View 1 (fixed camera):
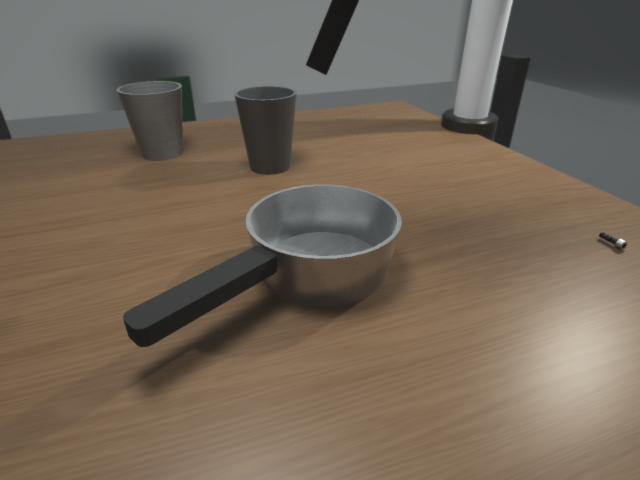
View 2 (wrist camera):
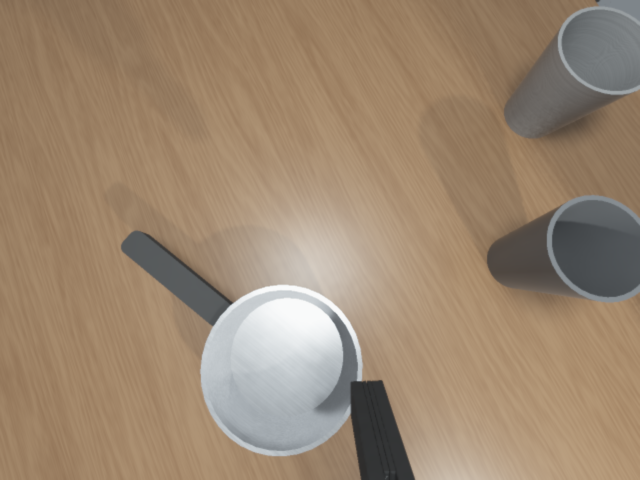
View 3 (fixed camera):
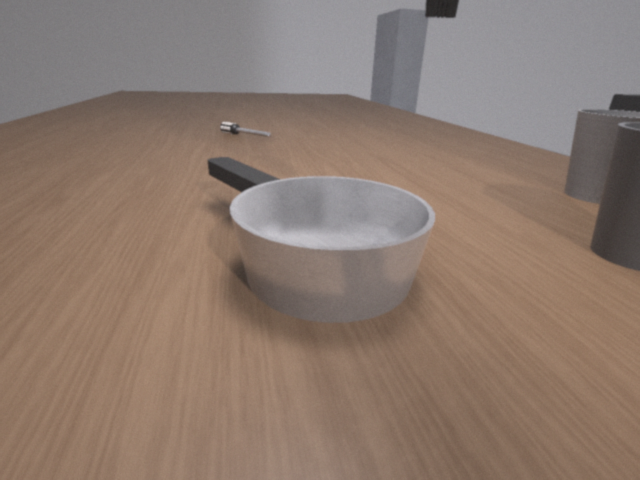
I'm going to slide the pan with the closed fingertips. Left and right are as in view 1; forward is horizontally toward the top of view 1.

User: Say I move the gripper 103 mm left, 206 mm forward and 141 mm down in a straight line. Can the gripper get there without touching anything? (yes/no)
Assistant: no
